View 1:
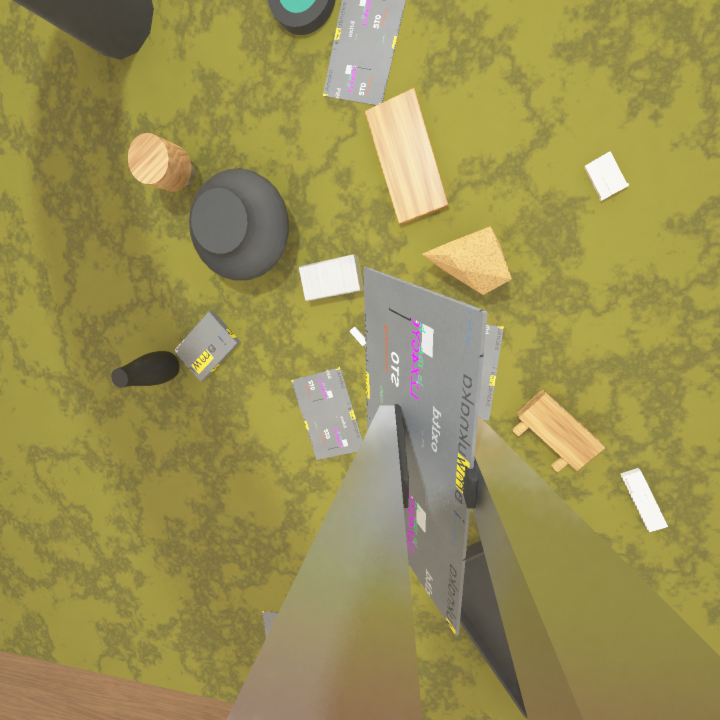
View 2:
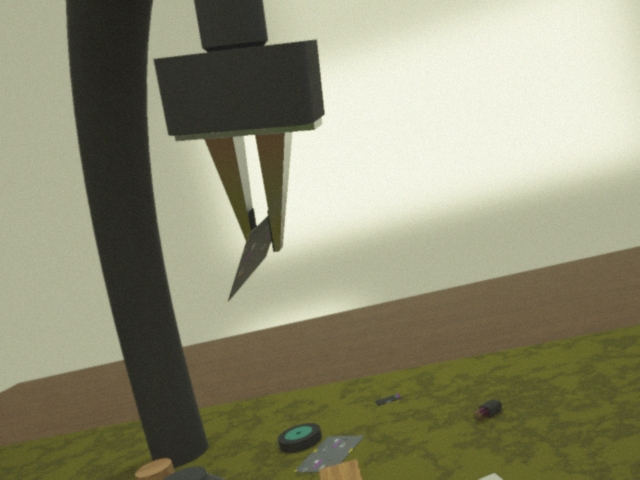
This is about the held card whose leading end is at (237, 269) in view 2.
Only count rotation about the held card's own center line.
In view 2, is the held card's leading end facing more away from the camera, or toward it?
toward
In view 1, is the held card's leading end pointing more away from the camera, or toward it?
away
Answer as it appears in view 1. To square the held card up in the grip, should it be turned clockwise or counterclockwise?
clockwise
